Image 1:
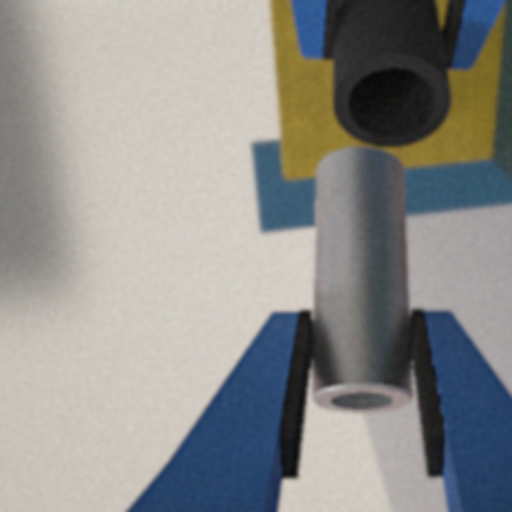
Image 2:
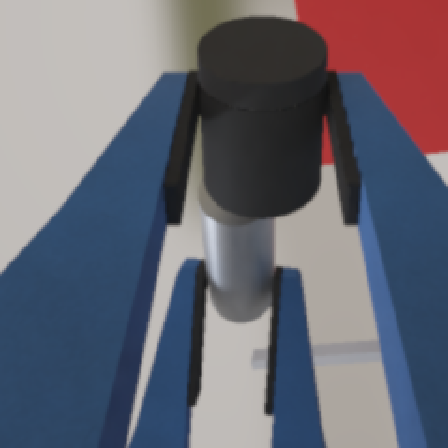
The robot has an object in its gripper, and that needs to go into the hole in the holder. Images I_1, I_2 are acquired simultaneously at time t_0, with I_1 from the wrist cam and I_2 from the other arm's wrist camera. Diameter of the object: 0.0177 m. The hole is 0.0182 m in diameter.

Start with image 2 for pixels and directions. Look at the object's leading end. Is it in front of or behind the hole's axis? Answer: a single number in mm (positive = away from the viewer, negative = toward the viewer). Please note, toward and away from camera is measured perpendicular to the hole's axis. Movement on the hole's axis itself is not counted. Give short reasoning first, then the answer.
Image 2: tip at [236, 191], hole at [262, 174]
Image 1: tip at [360, 172], hole at [392, 104]
Let g be the gap along the axis, d the offset away from image 2's camera, and s the offset to the right in image 2
s ≈ -5.8 mm
In image 2 it looks 3.7 mm out along the axis: 0.74 g - 0.67 d - 0.02 s = 3.7
In image 1 it looks 12.9 mm out along the axis: 0.64 g + 0.75 d + 0.17 s = 12.9
Solving: g = 12.2 mm, d = 8.1 mm
Answer: 8.1

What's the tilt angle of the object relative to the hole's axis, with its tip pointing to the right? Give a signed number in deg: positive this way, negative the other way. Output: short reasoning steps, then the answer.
Tip at [236, 191]
30 mm back along its center line: [240, 259]
If it were straight, that would be at [238, 281]
The difference has a component of 1.6 px to the right
At about 3.94 px/mm, that's 1.6 / 3.94 = 0.4 mm
Its back end leans asin(0.4 / 30) = 1° that way, so its tip points to the left
Answer: -1

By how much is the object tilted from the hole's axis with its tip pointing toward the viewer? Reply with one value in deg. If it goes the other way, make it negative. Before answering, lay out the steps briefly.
Tip at [236, 191]
30 mm back along its center line: [240, 259]
If it were straight, that would be at [238, 281]
The difference has a component of 19.7 px away from the viewer
At about 3.23 px/mm, that's 19.7 / 3.23 = 6.1 mm
Its back end leans asin(6.1 / 30) = 12° that way, so its tip points toward the viewer
Answer: 12

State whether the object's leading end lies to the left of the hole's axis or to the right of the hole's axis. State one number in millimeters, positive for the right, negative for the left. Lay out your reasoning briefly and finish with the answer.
Tip at [236, 191], hole at [262, 174]
Gap along the axis ≈ 12.2 mm
Pushed straight in, it lands at [235, 149]
Its miss has a component of 26.9 px to the left
Scale that way ≈ 4.68 px/mm
Offset = 26.9 / 4.68 = 5.7 mm
Answer: -5.7

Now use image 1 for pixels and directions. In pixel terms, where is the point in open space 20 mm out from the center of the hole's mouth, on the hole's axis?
[397, 173]

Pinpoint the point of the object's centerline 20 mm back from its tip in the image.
[361, 260]

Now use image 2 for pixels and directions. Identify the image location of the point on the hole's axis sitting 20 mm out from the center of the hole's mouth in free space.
[262, 243]

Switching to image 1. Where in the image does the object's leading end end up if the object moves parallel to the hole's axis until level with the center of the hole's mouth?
[359, 131]

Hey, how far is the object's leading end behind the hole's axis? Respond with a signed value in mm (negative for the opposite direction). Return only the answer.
6.9

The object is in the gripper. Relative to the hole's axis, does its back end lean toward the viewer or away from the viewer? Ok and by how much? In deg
12° away

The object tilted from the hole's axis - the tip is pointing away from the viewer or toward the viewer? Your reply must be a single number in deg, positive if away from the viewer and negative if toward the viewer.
-12
